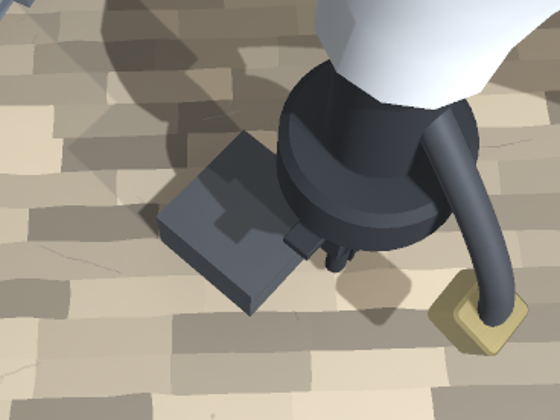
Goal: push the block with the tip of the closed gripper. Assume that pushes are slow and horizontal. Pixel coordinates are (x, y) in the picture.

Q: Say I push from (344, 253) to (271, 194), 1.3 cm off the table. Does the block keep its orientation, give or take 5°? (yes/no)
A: no
